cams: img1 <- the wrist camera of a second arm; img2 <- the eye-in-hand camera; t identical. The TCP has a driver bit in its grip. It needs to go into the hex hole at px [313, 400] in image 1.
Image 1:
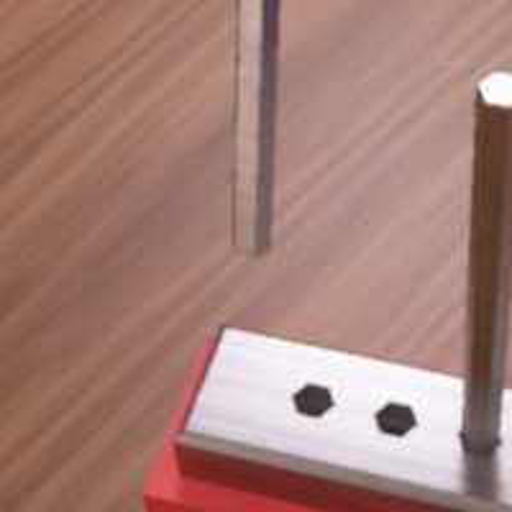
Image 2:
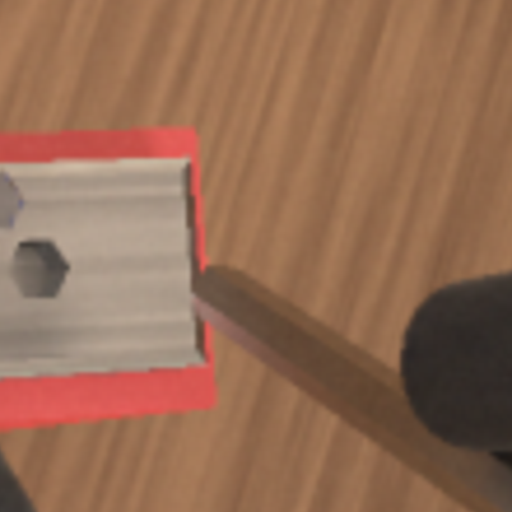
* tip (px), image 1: [251, 248]
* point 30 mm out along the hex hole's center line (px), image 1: [301, 243]
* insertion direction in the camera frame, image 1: [0.05, 0.65, 0.76]
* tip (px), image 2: [216, 291]
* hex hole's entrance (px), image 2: [38, 269]
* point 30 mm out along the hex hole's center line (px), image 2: [153, 233]
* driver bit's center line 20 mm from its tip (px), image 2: [317, 360]
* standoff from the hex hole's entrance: 22 mm
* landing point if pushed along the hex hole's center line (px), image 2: [126, 311]
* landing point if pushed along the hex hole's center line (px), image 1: [263, 361]
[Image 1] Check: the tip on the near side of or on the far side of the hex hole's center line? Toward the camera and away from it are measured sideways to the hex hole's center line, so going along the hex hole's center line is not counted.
far side
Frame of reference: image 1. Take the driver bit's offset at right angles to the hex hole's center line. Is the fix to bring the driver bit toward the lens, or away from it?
Toward the lens, 7 mm.
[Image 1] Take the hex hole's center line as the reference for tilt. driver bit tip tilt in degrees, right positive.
-6
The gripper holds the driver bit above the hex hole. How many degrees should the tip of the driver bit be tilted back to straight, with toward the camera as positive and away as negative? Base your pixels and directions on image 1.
-18°
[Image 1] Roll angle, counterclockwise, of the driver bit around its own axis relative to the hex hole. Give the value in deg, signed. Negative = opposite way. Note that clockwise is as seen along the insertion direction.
-5
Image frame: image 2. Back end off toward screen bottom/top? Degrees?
Toward screen bottom, 18°
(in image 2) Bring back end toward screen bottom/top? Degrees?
Toward screen top, 18°
